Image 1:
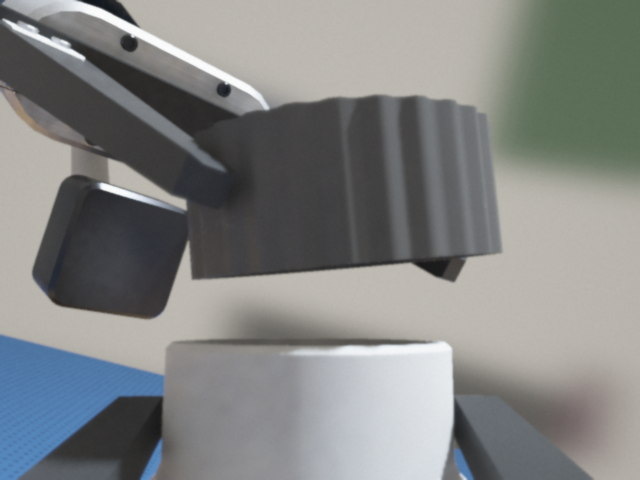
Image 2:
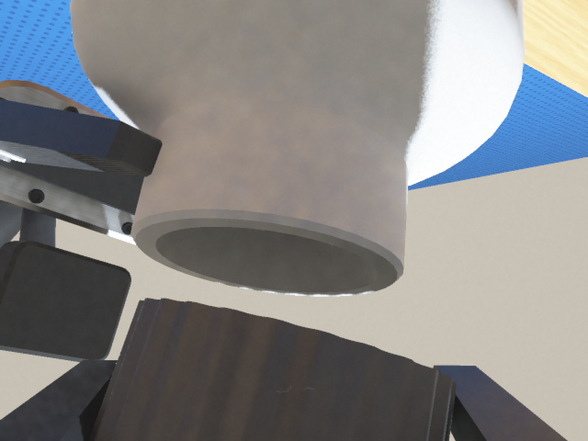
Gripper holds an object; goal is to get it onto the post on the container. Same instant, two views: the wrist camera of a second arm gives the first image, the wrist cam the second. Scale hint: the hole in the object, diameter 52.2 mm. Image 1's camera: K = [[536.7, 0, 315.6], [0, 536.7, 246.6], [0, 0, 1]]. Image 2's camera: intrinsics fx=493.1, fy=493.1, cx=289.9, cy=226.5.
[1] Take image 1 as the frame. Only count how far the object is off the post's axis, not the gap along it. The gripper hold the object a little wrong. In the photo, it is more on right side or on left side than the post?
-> Right side
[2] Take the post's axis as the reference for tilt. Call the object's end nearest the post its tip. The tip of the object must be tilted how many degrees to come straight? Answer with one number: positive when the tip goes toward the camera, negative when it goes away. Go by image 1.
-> +5°
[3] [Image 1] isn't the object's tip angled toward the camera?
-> no
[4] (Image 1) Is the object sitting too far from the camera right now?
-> Yes
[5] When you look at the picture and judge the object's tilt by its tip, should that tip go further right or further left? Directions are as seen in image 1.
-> The tip should go further left.
